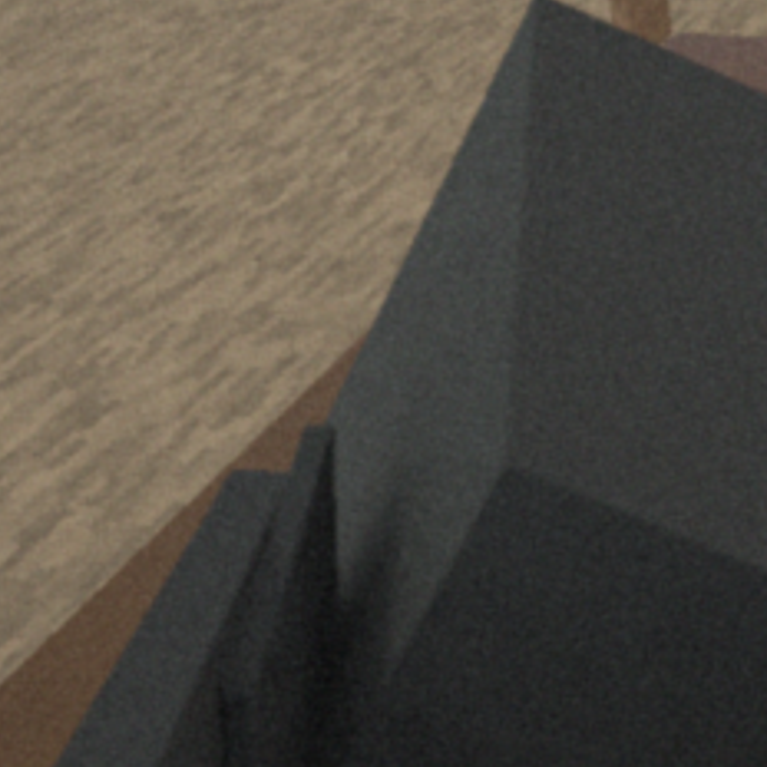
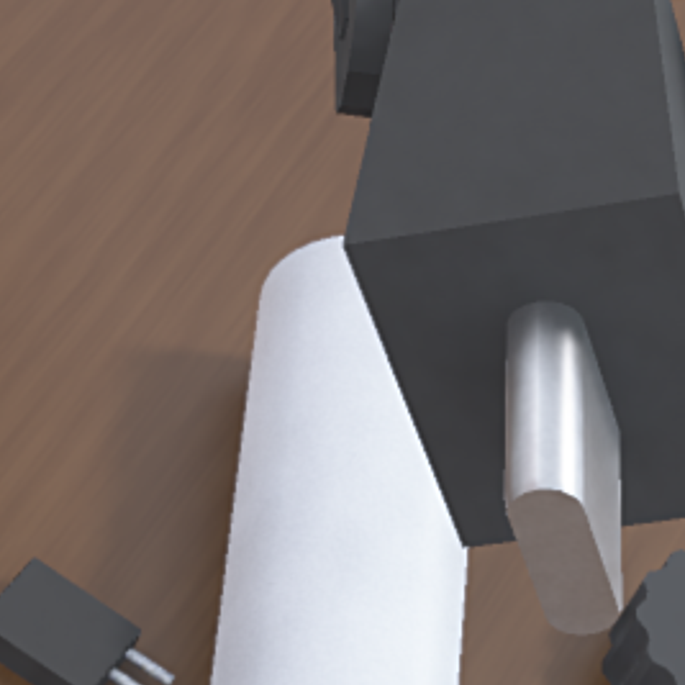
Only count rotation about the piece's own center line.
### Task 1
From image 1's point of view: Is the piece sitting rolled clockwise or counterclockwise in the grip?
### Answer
clockwise

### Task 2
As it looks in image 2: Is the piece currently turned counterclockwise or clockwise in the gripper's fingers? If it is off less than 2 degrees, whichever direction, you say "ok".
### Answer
counterclockwise

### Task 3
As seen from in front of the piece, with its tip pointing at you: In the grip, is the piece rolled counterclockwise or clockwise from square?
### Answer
counterclockwise

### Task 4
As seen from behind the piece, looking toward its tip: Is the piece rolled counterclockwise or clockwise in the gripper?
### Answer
clockwise
